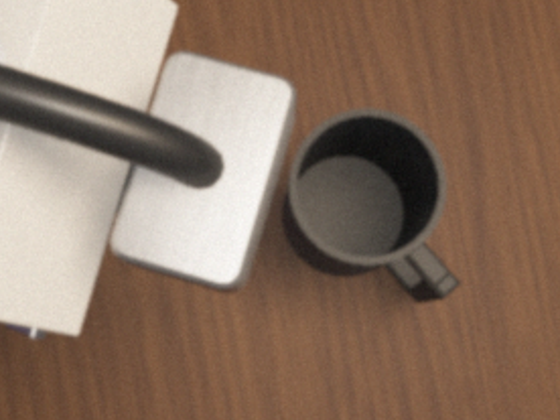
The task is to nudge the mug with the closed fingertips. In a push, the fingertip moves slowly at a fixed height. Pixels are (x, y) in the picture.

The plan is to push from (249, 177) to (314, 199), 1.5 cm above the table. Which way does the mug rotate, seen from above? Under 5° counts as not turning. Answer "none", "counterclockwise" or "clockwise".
none
